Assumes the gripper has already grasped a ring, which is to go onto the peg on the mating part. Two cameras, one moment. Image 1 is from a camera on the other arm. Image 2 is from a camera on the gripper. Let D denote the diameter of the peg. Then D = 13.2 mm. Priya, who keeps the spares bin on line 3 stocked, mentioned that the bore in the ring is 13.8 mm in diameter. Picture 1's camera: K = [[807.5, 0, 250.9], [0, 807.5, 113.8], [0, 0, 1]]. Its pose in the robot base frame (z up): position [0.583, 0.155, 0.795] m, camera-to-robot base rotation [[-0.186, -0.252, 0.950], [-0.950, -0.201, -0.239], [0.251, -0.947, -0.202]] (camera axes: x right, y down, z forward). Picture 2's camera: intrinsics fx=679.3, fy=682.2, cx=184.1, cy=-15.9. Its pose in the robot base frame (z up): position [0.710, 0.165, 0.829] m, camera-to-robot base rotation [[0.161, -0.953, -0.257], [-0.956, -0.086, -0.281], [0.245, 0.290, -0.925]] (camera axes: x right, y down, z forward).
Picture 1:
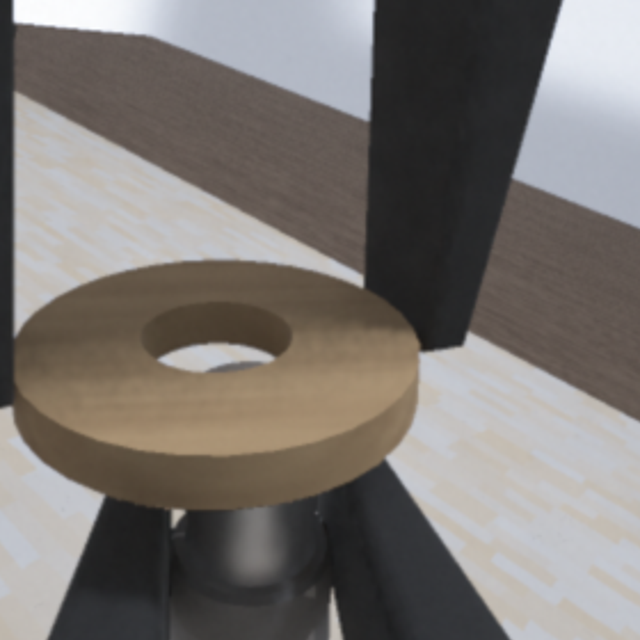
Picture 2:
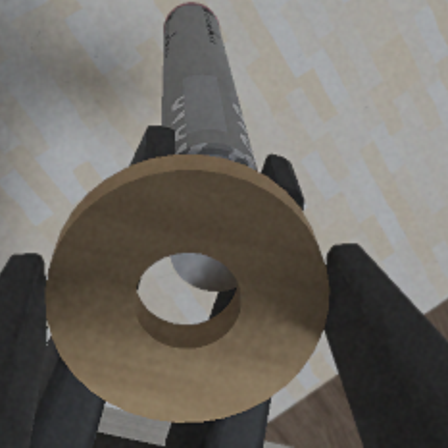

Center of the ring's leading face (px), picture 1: (216, 379)
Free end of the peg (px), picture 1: (252, 394)
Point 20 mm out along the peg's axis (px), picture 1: (254, 197)
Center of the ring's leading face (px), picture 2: (186, 279)
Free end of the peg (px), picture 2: (216, 249)
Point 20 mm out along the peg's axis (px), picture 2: (229, 356)
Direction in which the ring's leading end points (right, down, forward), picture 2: [-0.02, -0.21, 0.98]
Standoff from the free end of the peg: 3.5 mm
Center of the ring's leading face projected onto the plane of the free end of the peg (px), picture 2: (186, 263)
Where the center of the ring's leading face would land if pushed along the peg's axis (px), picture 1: (216, 414)
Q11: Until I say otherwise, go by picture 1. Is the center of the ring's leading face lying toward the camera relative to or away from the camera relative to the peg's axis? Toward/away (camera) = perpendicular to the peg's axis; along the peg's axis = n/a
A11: Toward
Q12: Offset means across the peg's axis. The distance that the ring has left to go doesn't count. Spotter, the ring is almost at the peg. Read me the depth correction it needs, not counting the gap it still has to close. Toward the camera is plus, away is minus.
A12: -3.3 mm
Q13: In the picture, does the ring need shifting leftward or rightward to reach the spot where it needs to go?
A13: It needs shifting rightward.
